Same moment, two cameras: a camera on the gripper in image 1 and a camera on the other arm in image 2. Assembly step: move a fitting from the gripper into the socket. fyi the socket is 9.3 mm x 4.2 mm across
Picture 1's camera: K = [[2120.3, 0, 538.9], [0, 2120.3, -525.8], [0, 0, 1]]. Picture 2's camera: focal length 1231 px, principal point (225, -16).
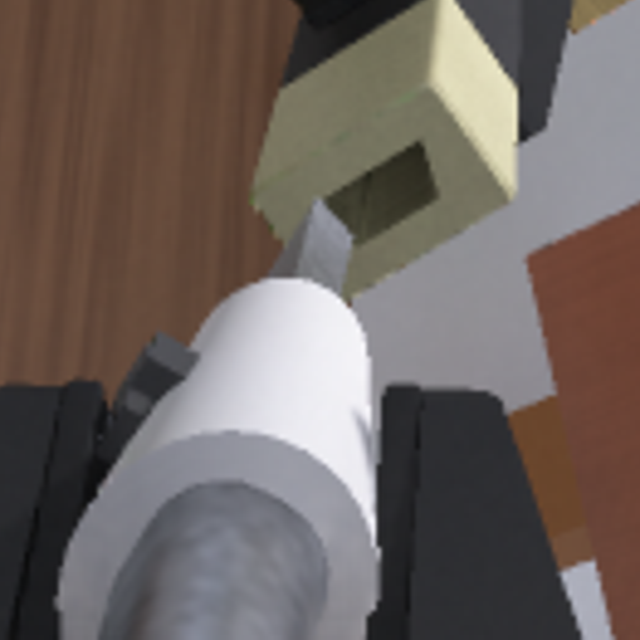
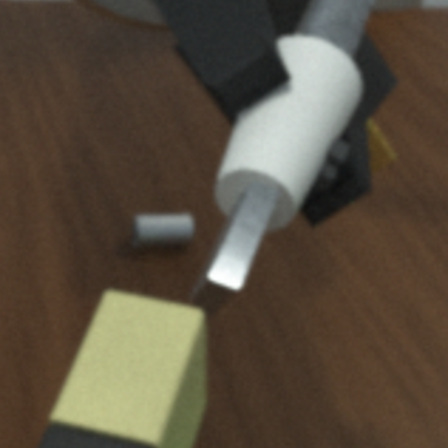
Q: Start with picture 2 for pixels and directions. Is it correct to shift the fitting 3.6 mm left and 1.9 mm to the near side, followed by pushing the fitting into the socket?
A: No. Swing the fitting's back end 4.0 deg left and 4.5 deg to the far side, pivoting on its tip. Turn it 25.2 deg clockwise, as seen from its back end. Then make that move, and guide it straight in.
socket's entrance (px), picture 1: (381, 198)
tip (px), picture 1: (306, 260)
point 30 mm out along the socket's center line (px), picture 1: (338, 473)
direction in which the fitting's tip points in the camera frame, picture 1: [0.00, -0.05, 1.00]
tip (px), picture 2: (211, 296)
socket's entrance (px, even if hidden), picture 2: (157, 347)
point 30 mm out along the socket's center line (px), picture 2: (230, 152)
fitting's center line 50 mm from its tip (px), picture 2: (335, 17)
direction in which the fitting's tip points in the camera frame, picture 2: [-0.34, 0.59, -0.73]
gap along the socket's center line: 10.0 mm
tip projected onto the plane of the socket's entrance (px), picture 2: (186, 370)
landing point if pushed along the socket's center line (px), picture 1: (323, 183)
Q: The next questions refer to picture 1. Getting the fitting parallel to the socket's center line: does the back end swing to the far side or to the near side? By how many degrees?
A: far side, 6.0 deg
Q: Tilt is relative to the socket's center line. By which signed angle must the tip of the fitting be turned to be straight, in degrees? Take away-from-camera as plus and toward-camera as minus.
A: -6.0°
